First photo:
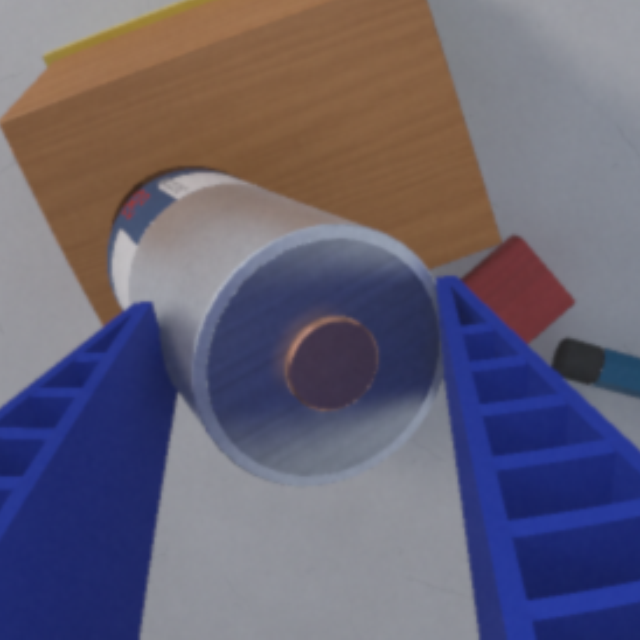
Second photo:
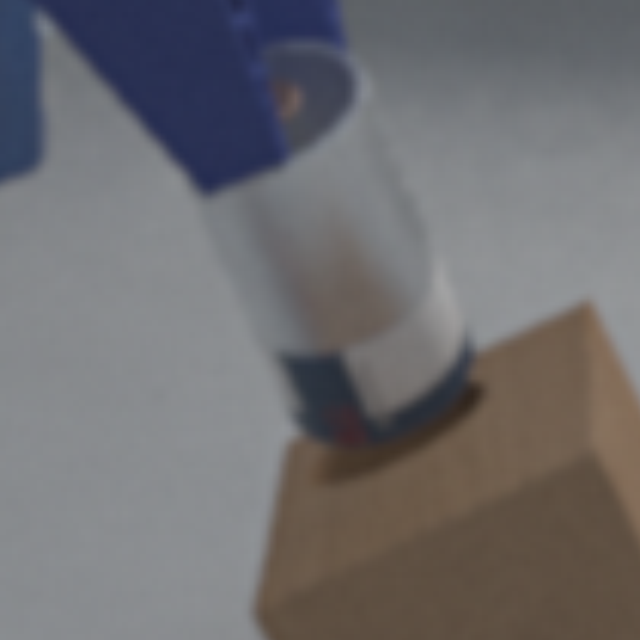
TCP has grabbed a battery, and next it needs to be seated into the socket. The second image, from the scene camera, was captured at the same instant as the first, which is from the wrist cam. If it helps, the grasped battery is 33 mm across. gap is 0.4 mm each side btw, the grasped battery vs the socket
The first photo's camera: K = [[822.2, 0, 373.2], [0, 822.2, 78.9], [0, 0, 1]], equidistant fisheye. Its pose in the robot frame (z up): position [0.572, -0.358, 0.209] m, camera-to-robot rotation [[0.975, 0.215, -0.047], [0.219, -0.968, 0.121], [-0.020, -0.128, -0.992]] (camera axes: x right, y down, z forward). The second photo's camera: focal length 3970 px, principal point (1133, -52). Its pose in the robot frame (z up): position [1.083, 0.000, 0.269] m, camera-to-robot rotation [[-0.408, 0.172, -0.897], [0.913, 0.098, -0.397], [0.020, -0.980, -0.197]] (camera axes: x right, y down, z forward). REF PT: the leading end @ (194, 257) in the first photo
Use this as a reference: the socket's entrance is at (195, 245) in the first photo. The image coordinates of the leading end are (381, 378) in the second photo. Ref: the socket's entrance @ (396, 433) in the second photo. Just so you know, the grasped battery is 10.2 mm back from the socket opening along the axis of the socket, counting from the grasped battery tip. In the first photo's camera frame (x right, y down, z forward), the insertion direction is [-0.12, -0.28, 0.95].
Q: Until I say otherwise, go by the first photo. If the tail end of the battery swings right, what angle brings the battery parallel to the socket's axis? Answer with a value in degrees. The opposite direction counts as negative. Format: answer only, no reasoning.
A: -16.4
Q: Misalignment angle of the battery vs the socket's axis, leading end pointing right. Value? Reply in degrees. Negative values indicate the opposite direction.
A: -16.4
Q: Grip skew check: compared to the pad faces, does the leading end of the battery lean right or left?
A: Left
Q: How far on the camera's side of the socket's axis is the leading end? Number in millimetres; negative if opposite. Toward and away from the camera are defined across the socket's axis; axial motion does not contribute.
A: 2.8
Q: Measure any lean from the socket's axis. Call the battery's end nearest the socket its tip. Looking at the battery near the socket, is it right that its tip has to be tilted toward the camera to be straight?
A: Yes
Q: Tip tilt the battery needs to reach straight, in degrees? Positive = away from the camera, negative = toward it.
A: -19.3°
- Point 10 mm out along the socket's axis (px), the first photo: (191, 269)
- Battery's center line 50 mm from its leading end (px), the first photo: (295, 336)
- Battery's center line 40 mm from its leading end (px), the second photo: (307, 205)
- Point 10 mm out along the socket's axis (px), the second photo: (370, 382)
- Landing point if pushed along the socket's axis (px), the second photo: (408, 430)
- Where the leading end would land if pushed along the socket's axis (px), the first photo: (198, 232)
